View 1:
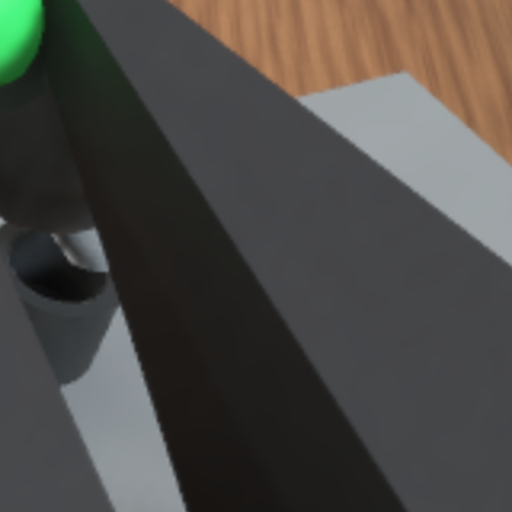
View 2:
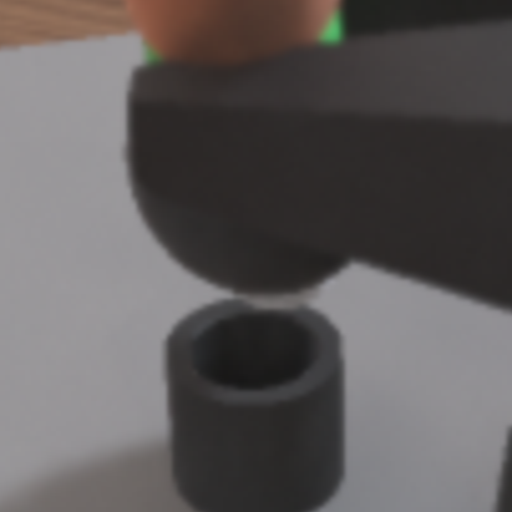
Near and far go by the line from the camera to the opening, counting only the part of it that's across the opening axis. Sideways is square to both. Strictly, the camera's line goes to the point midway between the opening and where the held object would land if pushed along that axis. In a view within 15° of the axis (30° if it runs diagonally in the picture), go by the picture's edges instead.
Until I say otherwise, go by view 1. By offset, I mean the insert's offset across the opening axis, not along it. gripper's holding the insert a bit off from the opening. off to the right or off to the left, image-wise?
to the right
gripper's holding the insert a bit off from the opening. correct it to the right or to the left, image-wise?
to the left
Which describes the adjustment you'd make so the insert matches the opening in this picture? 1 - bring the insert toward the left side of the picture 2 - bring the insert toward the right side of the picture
1
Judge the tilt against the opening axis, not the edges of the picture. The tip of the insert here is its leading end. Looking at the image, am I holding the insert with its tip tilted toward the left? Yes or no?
No
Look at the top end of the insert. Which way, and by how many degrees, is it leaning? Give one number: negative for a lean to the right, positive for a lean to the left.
+28°
